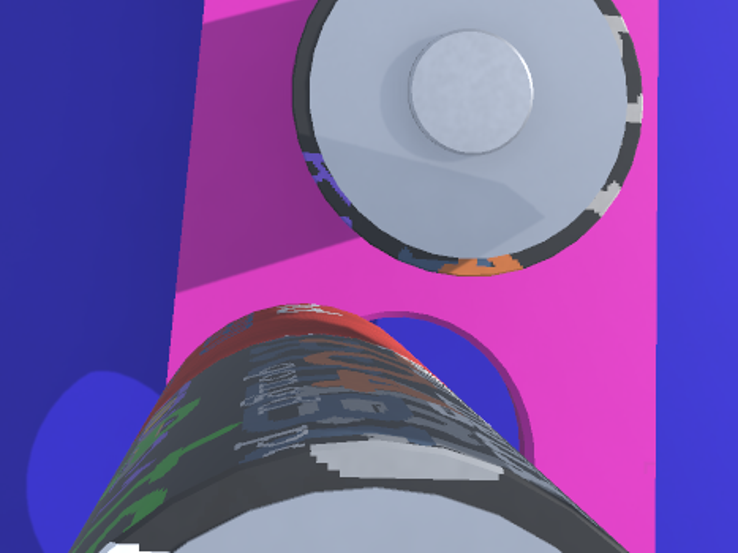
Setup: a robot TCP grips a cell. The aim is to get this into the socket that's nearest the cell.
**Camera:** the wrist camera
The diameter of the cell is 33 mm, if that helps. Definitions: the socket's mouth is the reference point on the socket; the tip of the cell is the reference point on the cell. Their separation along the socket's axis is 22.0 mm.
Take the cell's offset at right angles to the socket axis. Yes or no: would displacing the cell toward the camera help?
No
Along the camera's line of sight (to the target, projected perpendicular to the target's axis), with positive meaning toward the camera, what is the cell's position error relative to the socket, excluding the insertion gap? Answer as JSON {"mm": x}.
{"mm": 9}
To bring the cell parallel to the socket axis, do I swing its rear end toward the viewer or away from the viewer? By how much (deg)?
Away, 8.1°
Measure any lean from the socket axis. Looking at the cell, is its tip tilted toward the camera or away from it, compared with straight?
away
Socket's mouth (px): (398, 456)
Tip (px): (298, 474)
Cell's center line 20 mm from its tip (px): (307, 545)
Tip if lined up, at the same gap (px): (418, 549)
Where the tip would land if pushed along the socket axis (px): (301, 397)
